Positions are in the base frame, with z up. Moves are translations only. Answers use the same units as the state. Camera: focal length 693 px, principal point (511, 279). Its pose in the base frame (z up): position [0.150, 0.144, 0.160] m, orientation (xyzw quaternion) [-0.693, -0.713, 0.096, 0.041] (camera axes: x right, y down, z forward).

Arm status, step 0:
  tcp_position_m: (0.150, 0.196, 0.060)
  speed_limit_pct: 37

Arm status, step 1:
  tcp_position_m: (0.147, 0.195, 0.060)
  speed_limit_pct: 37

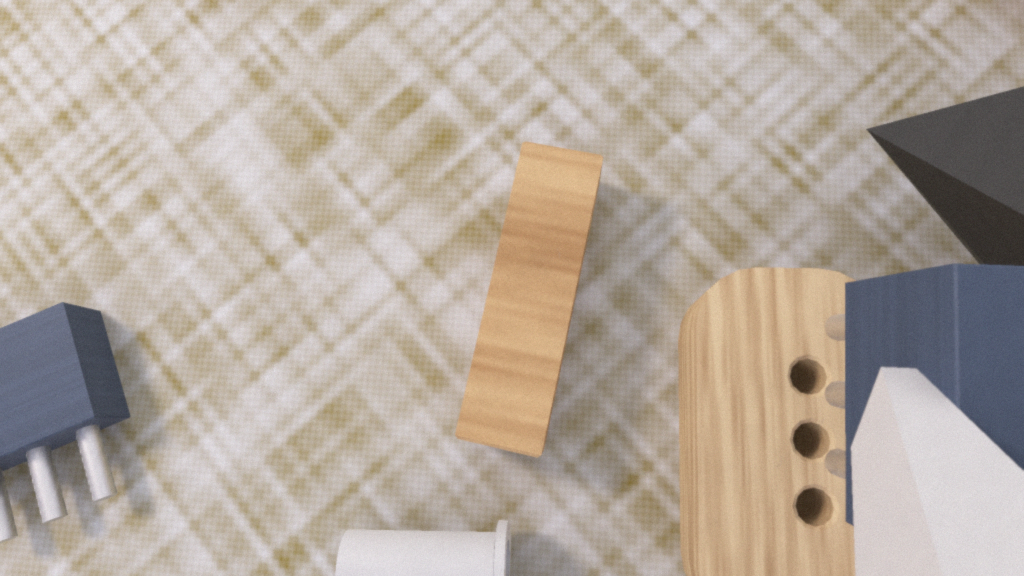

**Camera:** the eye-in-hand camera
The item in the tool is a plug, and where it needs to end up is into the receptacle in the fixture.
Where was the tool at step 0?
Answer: (0.150, 0.196, 0.060)
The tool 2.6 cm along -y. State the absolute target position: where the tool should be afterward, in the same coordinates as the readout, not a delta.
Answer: (0.147, 0.169, 0.060)
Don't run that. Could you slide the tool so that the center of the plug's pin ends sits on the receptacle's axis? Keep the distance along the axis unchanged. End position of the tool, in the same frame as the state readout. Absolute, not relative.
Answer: (0.155, 0.193, 0.060)
